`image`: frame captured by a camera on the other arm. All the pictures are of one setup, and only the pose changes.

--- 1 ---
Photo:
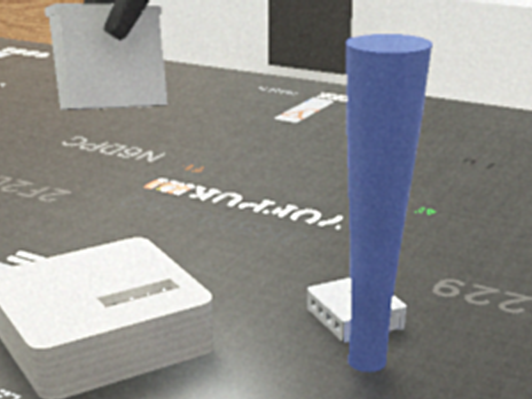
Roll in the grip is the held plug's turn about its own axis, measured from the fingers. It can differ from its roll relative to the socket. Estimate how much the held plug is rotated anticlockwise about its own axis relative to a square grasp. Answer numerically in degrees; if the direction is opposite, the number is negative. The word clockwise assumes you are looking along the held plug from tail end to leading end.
-1
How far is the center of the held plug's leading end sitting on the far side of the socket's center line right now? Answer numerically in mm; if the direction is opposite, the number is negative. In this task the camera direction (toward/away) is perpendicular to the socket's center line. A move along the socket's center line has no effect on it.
-20
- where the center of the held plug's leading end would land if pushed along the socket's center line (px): (139, 321)

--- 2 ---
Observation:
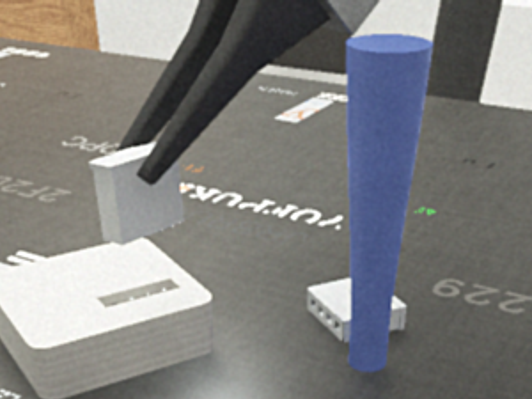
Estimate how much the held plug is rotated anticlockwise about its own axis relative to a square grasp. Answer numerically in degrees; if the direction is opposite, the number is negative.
+20
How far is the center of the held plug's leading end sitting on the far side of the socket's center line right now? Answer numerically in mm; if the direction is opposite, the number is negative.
-2
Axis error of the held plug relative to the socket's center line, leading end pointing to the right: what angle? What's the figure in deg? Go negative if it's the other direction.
+1
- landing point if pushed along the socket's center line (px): (151, 294)

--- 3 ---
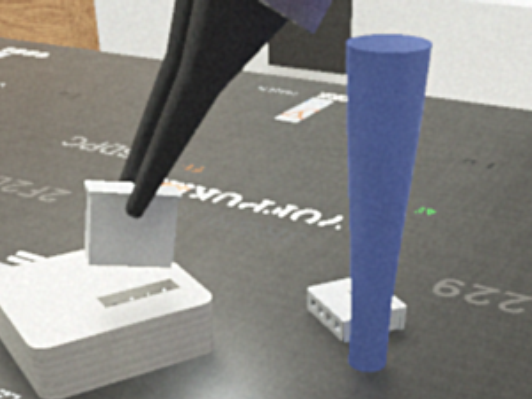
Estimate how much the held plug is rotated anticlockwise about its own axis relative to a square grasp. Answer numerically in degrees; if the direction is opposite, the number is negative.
0
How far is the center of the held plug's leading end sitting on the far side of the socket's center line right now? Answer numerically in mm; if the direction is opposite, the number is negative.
0
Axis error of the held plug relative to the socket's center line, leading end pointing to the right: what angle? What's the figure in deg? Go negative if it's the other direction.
-10
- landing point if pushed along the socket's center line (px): (132, 293)

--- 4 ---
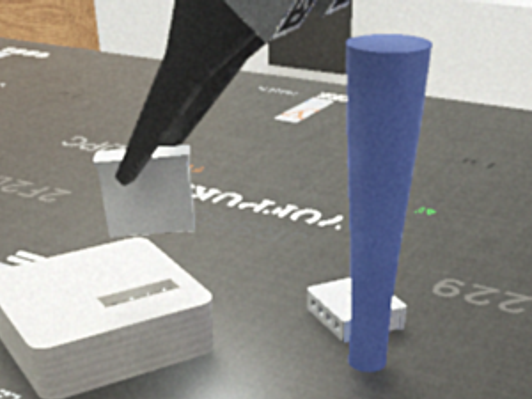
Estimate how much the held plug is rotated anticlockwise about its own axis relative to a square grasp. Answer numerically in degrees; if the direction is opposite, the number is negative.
+30
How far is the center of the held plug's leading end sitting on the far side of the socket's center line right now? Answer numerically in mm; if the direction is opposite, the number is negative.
+1
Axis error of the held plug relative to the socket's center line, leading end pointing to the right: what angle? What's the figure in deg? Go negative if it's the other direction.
+3
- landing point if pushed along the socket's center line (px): (159, 289)

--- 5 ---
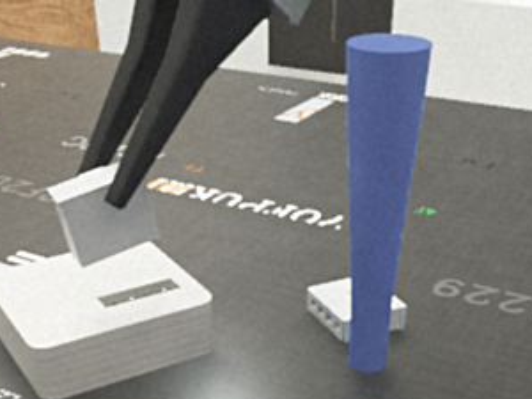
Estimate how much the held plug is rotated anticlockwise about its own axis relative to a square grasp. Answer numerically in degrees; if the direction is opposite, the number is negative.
-10
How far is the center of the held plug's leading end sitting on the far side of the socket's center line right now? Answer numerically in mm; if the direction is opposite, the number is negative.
-3
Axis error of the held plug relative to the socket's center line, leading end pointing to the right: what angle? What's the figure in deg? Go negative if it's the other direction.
+7
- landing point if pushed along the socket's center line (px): (122, 297)

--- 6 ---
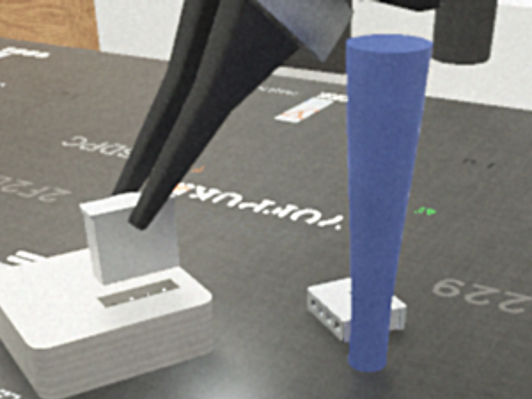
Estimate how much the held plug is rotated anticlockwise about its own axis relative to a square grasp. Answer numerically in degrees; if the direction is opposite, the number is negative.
0
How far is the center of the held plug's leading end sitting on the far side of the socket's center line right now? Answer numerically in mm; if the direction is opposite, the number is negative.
0
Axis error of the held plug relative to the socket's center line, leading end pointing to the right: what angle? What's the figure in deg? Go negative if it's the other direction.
0
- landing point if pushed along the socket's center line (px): (139, 292)

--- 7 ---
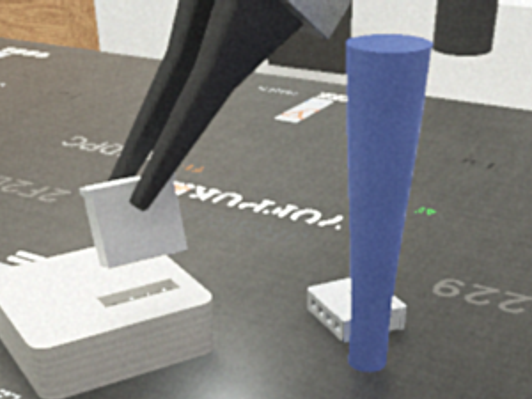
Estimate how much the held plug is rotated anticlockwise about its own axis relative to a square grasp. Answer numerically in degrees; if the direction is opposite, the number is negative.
0
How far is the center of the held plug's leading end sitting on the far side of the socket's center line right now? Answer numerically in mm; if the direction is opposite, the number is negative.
-5
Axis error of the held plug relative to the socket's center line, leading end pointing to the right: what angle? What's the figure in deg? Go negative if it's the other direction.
+6
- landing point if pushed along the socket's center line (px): (148, 298)

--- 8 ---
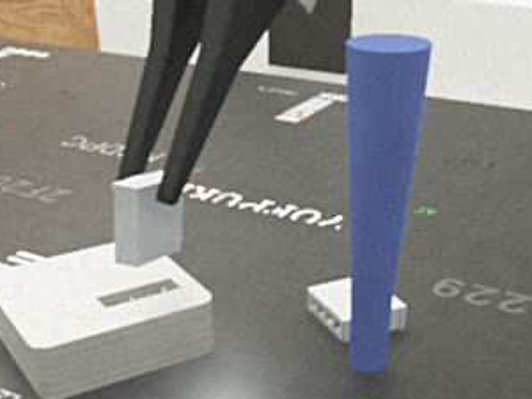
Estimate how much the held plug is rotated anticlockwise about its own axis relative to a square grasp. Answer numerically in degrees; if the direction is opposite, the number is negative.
+13
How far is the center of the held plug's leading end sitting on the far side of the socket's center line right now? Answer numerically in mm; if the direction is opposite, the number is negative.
-3
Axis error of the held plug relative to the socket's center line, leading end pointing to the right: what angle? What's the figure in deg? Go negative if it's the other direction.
-7
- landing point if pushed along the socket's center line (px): (152, 295)
